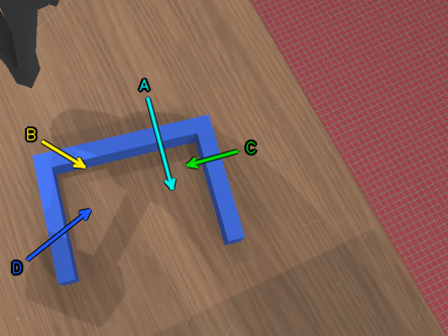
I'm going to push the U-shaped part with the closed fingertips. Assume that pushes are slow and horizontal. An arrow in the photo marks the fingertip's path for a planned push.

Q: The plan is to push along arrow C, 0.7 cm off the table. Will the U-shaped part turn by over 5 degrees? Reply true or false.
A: false

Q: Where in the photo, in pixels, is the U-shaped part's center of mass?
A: (132, 179)

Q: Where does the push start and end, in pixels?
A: From (236, 151) to (187, 165)
